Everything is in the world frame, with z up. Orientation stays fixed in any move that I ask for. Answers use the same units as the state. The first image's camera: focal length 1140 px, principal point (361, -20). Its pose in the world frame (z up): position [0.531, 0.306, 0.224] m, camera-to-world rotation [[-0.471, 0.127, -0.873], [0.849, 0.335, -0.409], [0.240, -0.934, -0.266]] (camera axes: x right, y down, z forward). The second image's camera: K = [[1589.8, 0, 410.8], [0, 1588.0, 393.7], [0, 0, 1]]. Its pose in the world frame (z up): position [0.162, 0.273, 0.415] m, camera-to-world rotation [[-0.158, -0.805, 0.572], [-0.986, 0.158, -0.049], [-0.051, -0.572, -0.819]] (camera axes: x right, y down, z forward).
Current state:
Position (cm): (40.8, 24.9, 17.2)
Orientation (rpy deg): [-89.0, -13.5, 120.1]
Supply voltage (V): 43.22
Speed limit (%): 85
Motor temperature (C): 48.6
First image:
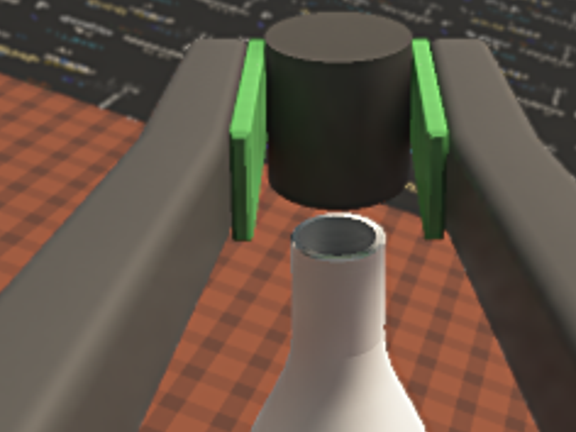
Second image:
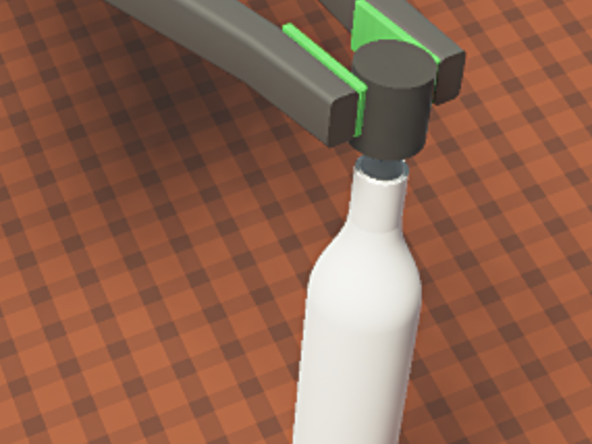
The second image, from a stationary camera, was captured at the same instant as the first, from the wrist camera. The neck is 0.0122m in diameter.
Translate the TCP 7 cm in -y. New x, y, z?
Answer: (40.8, 17.9, 17.2)
